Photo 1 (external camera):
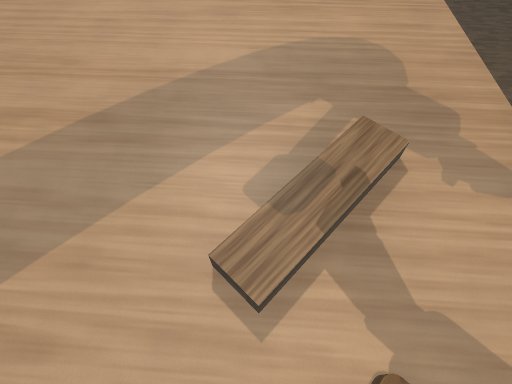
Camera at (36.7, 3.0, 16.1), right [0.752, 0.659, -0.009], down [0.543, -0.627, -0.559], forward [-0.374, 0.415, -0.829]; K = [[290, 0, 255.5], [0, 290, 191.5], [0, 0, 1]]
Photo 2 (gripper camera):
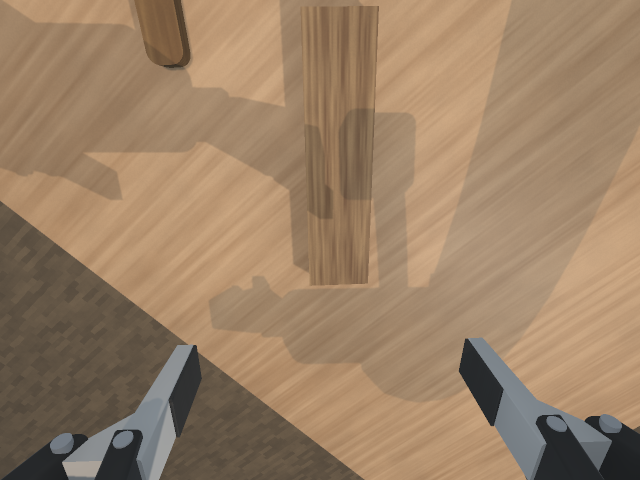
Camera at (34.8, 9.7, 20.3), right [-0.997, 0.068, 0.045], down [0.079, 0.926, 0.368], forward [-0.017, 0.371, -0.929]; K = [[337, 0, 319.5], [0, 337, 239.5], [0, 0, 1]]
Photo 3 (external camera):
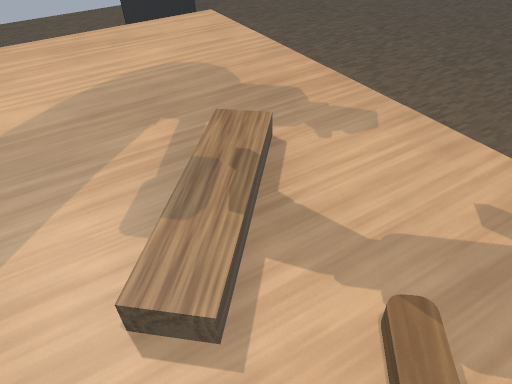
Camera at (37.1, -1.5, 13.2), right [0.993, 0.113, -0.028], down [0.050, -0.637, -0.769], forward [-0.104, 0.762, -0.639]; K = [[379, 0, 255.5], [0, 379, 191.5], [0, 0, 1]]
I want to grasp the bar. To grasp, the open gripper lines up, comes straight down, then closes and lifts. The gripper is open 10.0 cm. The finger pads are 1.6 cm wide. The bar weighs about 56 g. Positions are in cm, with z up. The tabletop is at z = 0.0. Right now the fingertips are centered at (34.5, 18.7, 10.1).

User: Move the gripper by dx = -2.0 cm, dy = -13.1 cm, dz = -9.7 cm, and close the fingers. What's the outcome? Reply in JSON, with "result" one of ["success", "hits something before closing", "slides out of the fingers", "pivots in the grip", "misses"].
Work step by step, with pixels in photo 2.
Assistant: Open fingertips: (242, 12) and (439, 15)
Their height above the table: 0.3 cm
Way in: clear.
The fingers overlap it by 1.4 cm from their tips.
Width at the pads: 3.6 cm
Once gripped, the pads press on it head-on.
Weight: about 56 g
Center of mass: (337, 163), 7.2 cm horizontally from the middle of where it's gripped
The pads can hold that.
Answer: {"result": "success"}

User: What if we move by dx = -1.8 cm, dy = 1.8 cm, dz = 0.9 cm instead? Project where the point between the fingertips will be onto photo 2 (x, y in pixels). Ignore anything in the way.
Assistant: (386, 408)

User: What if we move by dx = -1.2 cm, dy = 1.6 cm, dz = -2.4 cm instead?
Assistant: (356, 347)

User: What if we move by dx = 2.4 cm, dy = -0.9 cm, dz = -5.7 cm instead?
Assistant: (277, 272)

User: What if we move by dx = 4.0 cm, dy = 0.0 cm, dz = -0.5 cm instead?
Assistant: (229, 357)

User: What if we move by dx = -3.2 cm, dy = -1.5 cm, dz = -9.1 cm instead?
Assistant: (371, 231)

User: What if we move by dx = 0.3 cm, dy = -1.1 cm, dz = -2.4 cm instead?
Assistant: (319, 299)

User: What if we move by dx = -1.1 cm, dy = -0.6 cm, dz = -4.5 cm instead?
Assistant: (347, 283)

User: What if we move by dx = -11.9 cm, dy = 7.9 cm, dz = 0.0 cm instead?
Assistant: (592, 469)
